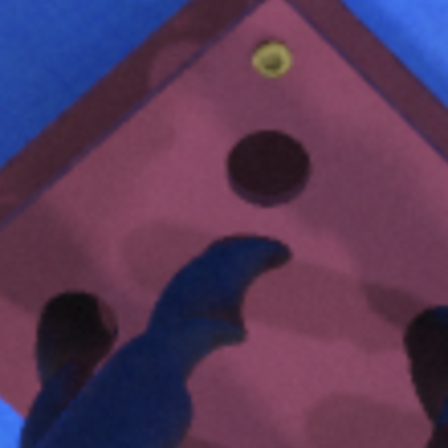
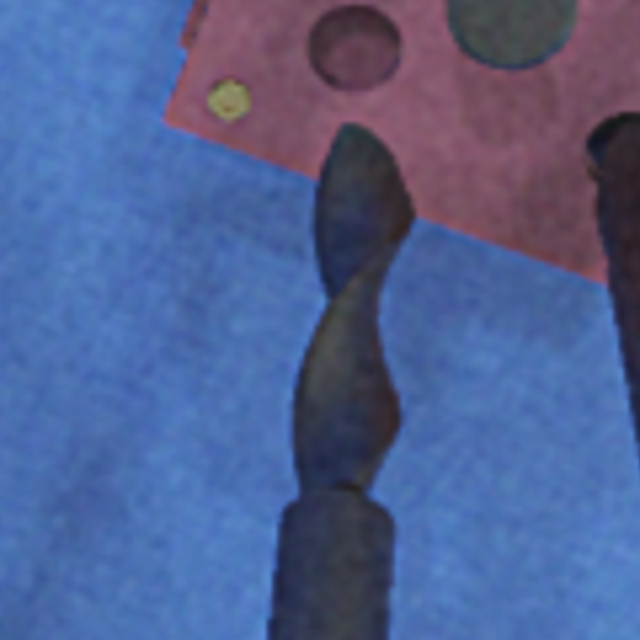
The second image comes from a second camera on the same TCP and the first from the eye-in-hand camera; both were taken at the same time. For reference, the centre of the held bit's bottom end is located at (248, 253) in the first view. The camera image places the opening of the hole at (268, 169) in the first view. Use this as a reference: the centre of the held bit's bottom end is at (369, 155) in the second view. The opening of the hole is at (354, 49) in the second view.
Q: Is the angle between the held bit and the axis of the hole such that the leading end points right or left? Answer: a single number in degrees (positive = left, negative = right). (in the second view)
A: -3
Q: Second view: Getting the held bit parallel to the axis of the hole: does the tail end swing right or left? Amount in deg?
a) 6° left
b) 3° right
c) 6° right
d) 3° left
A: b
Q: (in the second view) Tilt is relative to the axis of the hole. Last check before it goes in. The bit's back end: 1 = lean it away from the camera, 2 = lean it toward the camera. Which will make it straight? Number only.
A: 2
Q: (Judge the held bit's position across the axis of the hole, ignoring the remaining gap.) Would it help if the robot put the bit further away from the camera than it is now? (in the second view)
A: No
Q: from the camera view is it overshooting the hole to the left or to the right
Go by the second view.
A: to the right
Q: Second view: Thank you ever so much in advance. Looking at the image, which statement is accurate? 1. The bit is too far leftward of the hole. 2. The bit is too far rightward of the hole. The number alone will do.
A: 2
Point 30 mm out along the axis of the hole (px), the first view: (275, 298)
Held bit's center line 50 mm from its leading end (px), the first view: (116, 438)
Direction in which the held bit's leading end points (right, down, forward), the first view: [0.31, -0.23, 0.92]
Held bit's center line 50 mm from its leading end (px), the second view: (331, 600)
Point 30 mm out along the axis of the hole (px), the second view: (350, 190)
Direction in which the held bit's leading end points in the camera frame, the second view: [0.07, -0.75, 0.66]
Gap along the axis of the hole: 19 mm
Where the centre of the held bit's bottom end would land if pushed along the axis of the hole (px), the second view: (370, 67)
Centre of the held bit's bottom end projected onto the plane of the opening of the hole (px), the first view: (246, 173)
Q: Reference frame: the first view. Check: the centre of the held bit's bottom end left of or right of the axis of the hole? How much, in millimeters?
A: Left, 3 mm
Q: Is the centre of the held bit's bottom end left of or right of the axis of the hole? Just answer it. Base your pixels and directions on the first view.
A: Left
